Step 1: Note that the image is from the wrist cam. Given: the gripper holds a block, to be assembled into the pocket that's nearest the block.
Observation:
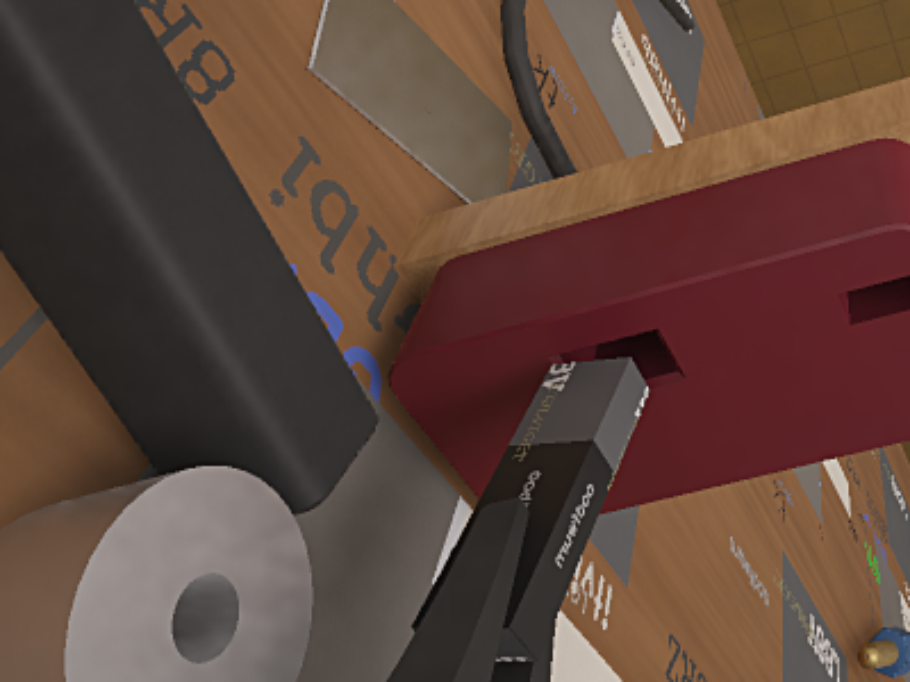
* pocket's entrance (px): (618,368)
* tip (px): (601,377)
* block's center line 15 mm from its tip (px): (564,453)
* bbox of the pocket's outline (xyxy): [557, 334, 677, 400]
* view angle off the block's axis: 54°
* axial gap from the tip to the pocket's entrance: 3 mm
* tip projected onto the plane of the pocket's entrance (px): (603,364)
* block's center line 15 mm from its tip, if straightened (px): (584,451)
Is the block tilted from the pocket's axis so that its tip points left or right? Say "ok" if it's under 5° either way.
right
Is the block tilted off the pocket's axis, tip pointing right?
yes
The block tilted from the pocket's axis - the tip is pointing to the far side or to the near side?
near side
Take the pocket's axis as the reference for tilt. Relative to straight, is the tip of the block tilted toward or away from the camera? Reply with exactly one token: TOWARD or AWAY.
TOWARD
